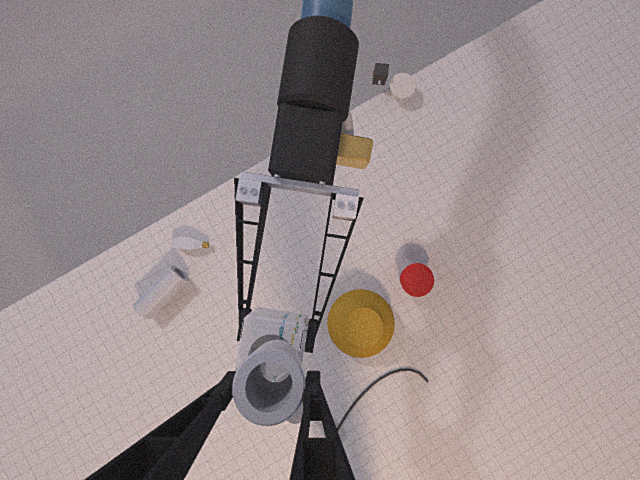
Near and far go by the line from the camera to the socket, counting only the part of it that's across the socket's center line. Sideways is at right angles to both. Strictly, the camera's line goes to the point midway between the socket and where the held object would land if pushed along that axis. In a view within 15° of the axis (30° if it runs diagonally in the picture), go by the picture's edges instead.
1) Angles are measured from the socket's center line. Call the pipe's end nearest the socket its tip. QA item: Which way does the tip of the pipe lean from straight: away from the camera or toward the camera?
The tip leans 13° away from the camera.
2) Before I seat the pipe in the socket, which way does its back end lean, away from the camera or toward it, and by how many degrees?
Toward the camera, by 13 degrees.
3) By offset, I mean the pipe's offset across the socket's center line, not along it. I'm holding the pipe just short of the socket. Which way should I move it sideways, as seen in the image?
Left.
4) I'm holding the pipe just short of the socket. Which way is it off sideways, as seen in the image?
Right.
